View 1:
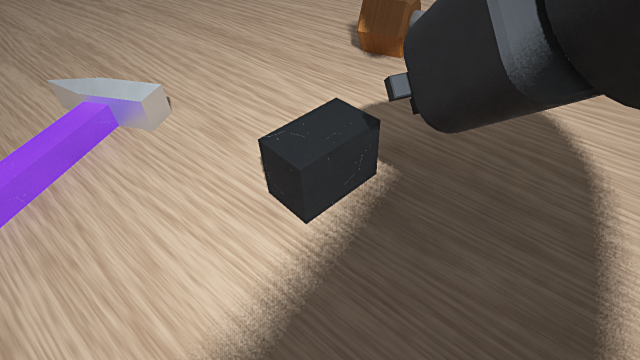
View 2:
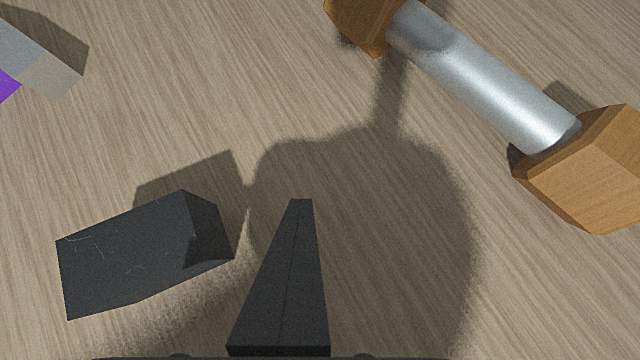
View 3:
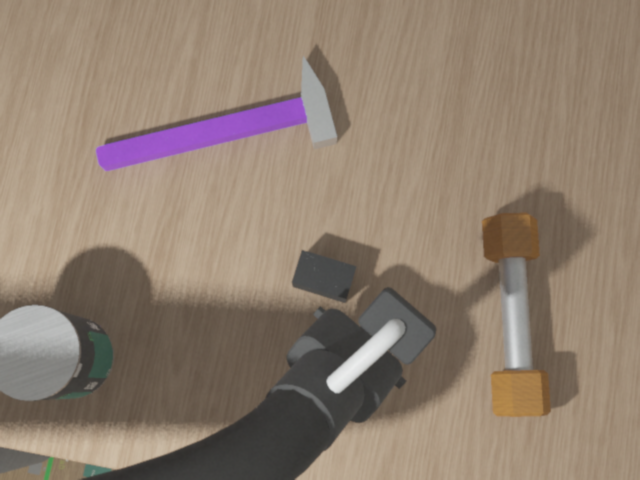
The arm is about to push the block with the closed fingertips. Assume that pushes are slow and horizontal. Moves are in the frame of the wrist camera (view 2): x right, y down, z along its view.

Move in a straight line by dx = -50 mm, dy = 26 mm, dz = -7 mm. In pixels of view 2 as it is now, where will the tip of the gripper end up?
[185, 266]

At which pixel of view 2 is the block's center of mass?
[157, 251]

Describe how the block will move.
It slides, and turns clockwise by about 25° (seen from above).

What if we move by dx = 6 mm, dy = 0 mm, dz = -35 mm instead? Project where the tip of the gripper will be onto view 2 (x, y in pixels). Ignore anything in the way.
[314, 216]

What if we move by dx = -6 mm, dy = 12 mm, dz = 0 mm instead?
[289, 231]
